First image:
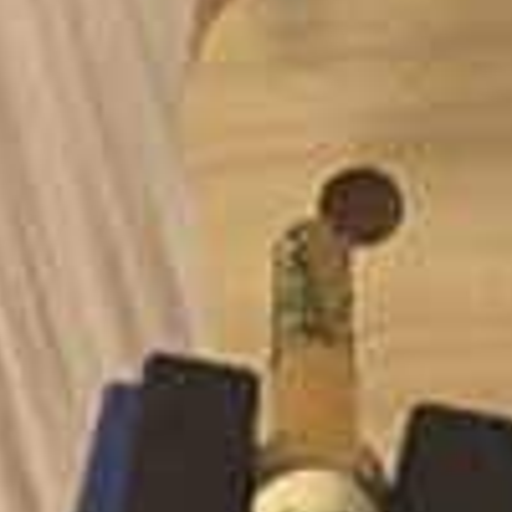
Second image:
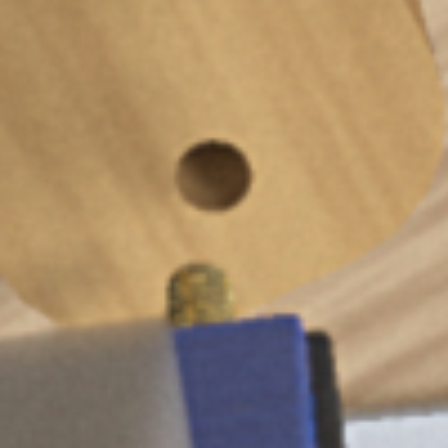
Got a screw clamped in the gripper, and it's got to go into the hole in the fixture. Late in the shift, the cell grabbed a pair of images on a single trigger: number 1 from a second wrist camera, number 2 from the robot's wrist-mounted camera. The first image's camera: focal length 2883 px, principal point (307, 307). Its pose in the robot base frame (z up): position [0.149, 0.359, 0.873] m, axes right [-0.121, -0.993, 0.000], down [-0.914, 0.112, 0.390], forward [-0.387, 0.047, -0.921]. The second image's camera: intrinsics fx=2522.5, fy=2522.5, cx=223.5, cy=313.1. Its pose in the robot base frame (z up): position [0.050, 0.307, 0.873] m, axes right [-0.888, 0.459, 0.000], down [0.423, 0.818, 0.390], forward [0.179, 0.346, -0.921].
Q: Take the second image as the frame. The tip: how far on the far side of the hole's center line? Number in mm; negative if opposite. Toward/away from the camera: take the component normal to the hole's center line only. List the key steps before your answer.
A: The second image: tip at (199, 291), hole at (213, 176)
The first image: tip at (312, 253), hole at (360, 207)
Let g be the gap along the axis, d the offset away from the second image's camera, and s the offset to the right in the second image
s ≈ -0.9 mm
In the second image it looks 8.2 mm out along the axis: 0.34 g + 0.94 d + 0.01 s = 8.2
In the first image it looks 2.7 mm out along the axis: 0.36 g - 0.39 d + 0.85 s = 2.7
Solving: g = 13.7 mm, d = 3.8 mm
=> 3.8
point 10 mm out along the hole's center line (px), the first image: (363, 264)
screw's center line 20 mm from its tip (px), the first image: (313, 387)
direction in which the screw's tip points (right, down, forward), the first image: [0.00, -0.39, 0.92]
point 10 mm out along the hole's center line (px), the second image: (213, 223)
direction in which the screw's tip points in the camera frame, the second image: [0.00, -0.39, 0.92]
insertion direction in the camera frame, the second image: [0.00, -0.39, 0.92]
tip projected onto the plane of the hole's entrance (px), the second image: (201, 223)
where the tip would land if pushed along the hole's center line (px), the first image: (312, 176)
